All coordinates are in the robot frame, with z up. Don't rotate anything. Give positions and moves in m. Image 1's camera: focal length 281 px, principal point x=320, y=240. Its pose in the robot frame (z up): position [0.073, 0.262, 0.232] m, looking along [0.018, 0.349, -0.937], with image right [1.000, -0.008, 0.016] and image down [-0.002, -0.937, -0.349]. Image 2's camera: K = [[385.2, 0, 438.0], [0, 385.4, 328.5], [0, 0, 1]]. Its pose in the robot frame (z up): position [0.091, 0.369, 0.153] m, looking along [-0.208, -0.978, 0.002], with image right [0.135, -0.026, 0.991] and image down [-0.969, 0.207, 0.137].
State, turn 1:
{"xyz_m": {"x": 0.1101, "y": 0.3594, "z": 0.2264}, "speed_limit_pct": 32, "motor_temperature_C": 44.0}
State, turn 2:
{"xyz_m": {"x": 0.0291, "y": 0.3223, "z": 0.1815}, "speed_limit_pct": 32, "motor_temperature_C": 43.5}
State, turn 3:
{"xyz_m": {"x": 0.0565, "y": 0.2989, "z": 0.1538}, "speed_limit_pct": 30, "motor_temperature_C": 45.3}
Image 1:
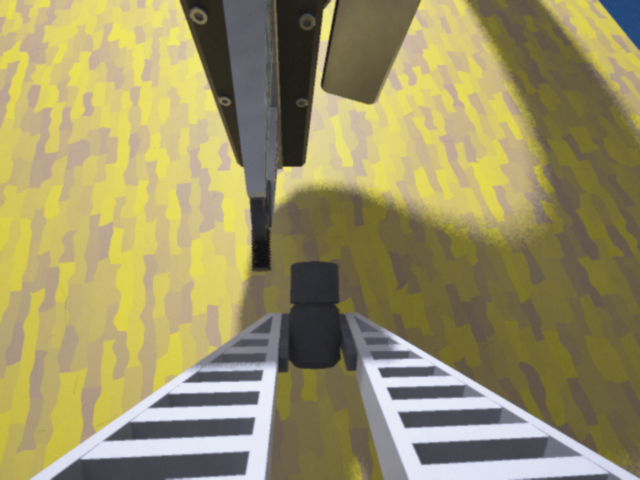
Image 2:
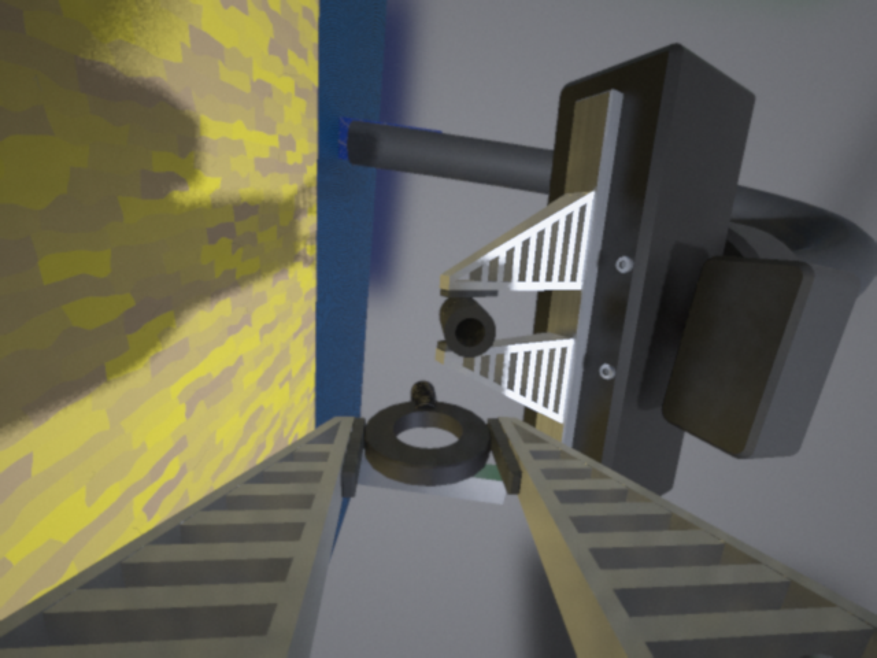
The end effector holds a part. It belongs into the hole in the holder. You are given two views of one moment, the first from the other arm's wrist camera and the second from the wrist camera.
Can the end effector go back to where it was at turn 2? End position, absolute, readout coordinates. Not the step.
{"x": 0.0291, "y": 0.3223, "z": 0.1815}
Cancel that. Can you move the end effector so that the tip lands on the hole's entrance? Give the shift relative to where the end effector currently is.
{"x": 0.0155, "y": -0.0012, "z": 0.0092}
